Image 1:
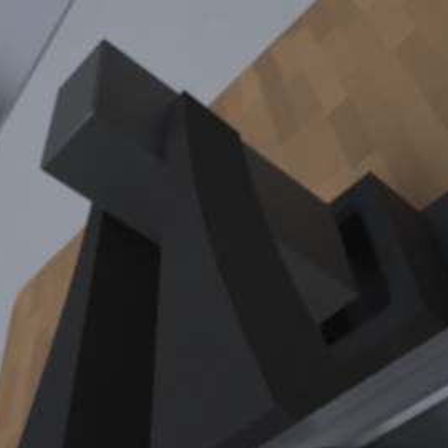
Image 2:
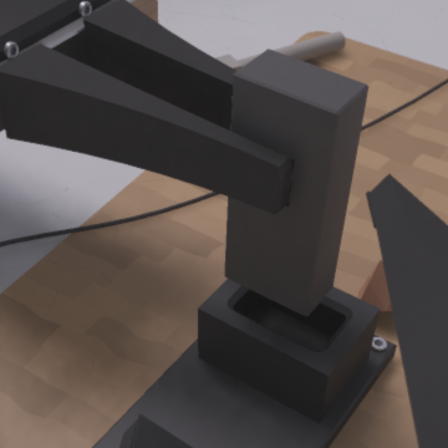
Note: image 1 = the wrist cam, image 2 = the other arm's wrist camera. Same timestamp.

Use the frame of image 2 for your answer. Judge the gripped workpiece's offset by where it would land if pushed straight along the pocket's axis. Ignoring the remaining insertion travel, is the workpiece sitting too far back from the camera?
Yes.
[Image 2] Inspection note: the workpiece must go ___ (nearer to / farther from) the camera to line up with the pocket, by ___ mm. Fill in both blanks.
Nearer to, 2.4 mm
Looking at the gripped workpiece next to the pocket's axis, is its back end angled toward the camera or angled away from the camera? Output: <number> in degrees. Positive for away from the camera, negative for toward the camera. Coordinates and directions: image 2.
1
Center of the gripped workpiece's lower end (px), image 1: [317, 268]
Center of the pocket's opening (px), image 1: [338, 271]
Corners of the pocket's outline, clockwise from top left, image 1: [298, 247], [354, 205], [387, 300], [320, 345]
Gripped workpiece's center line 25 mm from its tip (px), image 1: [244, 217]
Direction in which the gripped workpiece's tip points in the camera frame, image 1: [0.77, 0.54, 0.34]
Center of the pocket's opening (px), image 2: [289, 308]
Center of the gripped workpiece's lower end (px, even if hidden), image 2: [278, 282]
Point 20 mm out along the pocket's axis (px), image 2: [295, 265]
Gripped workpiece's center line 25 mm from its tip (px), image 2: [285, 224]
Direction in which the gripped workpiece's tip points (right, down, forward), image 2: [-0.06, 0.70, 0.71]
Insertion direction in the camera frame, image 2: [-0.05, 0.69, 0.73]
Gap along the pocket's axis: 0.0093 m
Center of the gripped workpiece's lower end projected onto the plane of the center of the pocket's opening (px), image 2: [276, 301]
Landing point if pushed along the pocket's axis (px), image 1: [342, 286]
